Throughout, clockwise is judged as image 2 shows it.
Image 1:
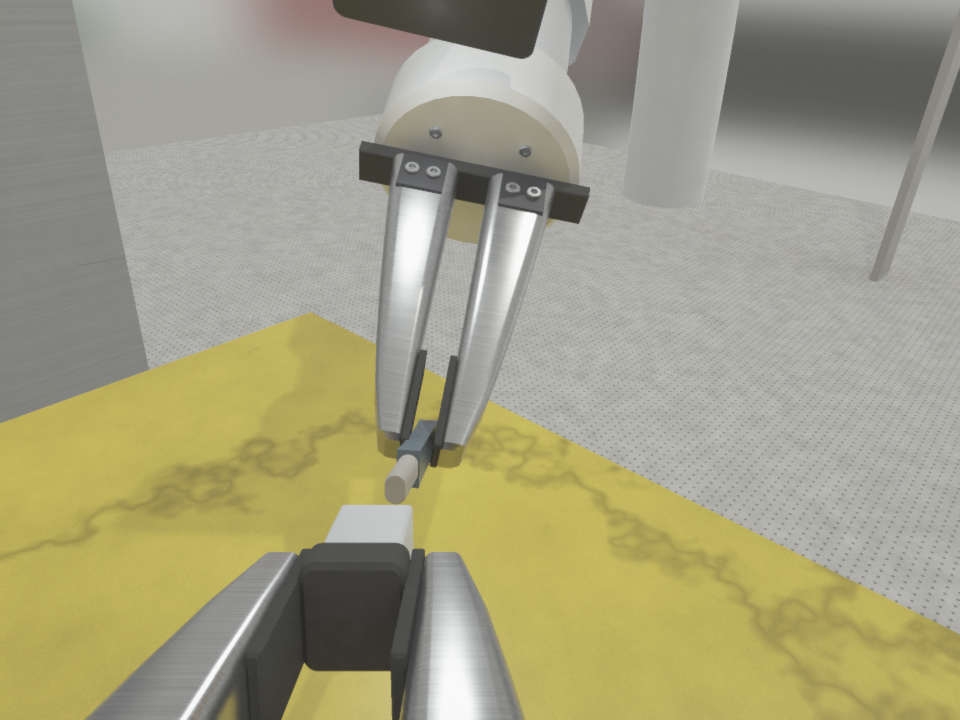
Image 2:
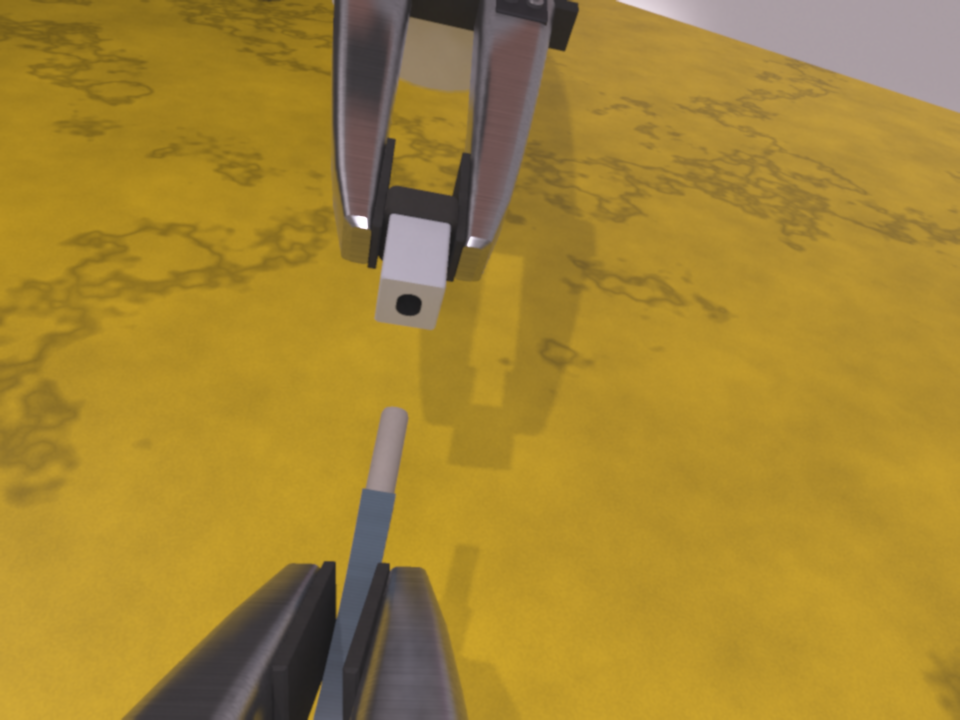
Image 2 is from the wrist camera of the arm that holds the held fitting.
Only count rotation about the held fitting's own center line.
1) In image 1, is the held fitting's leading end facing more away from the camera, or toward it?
toward
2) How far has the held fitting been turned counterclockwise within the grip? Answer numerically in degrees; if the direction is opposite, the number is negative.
-8
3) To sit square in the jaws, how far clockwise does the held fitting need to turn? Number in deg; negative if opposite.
-8
